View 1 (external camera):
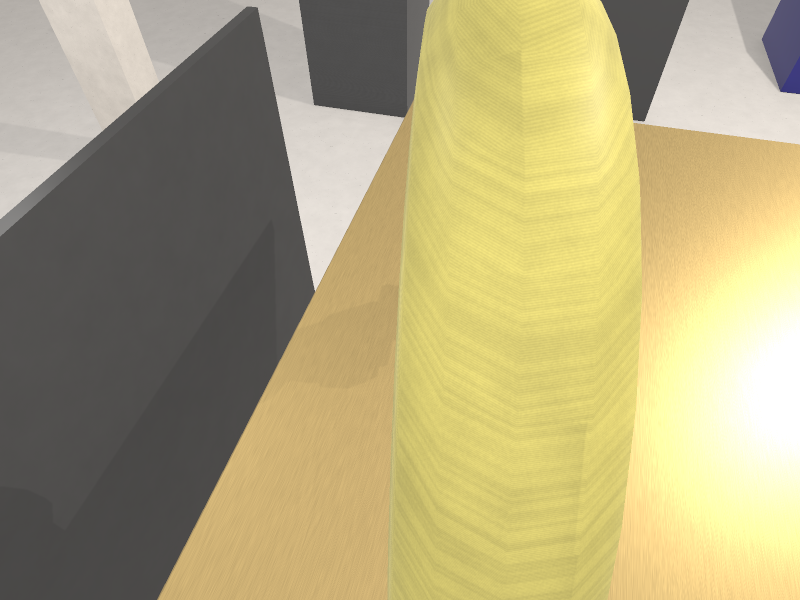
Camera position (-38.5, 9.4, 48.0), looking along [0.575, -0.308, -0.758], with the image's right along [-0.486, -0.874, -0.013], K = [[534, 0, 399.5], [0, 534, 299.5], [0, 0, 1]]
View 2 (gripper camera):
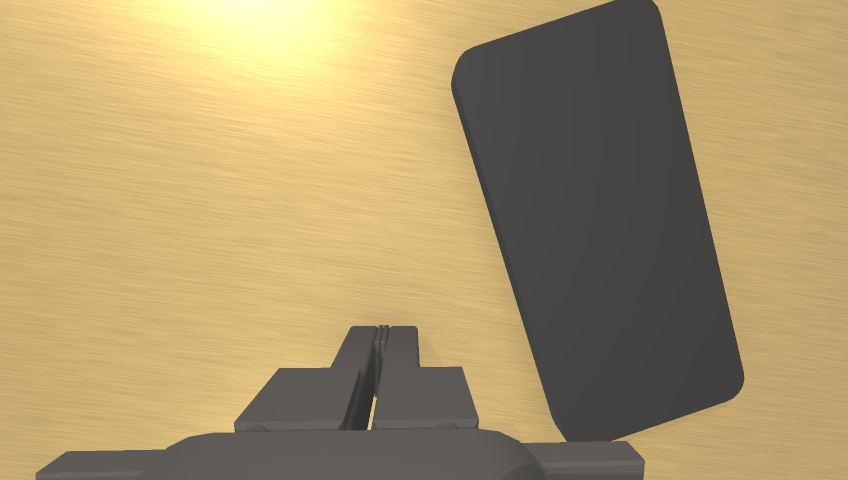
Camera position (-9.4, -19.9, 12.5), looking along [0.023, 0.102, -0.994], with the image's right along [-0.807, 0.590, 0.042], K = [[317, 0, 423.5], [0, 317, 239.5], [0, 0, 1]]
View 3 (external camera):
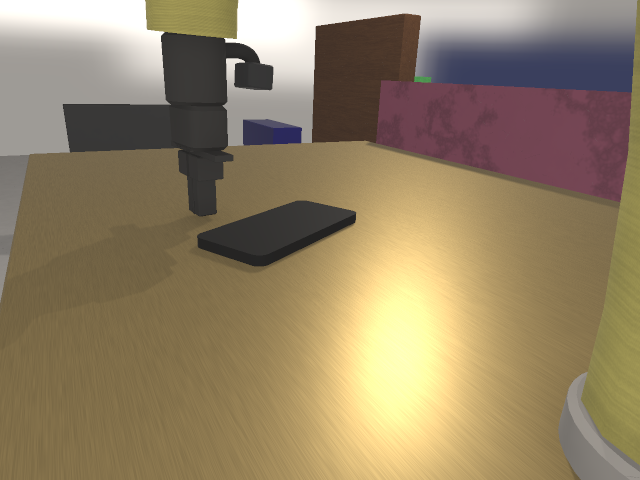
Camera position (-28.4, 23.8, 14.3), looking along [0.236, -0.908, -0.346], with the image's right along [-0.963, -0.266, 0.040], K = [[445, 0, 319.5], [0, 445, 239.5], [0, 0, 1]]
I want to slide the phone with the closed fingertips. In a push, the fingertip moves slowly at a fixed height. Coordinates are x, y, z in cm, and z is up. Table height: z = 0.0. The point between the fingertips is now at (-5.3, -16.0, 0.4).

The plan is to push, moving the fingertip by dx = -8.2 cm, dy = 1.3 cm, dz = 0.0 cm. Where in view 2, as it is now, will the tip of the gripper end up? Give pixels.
(571, 252)

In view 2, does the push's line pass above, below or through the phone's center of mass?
Through it

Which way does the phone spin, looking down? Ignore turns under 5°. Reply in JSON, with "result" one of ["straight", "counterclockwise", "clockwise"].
{"result": "straight"}
